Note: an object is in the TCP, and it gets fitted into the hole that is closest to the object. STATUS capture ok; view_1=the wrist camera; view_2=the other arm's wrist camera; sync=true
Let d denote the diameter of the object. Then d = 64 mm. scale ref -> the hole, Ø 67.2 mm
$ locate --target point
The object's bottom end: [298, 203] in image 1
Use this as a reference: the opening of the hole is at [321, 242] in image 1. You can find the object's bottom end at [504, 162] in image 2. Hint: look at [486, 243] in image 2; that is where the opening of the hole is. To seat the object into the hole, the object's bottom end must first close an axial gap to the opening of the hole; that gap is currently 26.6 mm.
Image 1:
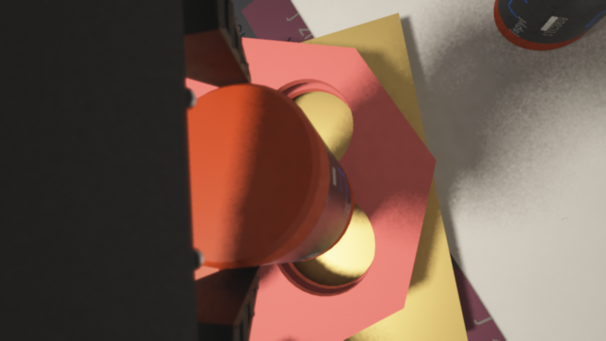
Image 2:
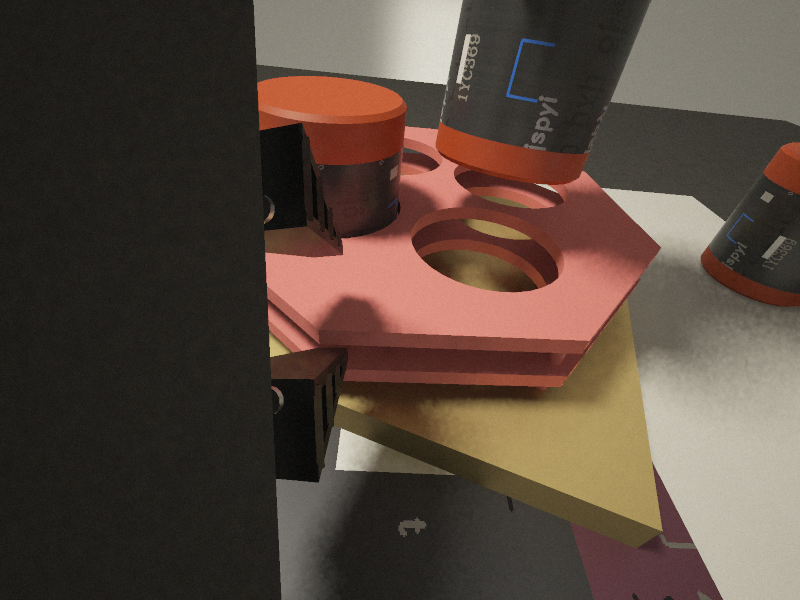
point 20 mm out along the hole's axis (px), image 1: [313, 246]
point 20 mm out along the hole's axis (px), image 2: [498, 201]
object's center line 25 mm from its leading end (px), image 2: [522, 100]
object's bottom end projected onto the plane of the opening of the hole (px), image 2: [489, 216]
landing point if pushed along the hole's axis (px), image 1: [309, 202]
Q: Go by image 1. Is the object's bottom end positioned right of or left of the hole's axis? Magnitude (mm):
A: 7.4 mm left
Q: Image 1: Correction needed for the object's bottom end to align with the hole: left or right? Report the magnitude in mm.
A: 7.4 mm right
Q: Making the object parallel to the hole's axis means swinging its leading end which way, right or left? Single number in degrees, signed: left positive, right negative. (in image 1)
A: +1
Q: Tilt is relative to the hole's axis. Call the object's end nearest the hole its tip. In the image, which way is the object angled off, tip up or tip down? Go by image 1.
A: Tip down
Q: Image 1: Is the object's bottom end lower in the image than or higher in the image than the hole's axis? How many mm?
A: 25.3 mm higher
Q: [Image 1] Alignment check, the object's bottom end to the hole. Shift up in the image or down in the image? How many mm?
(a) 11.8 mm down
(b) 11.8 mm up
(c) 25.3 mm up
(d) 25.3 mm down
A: d
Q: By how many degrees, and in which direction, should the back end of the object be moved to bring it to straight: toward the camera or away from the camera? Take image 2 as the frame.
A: 8°, toward the camera
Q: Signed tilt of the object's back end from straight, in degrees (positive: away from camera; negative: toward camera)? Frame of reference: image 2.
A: +8°
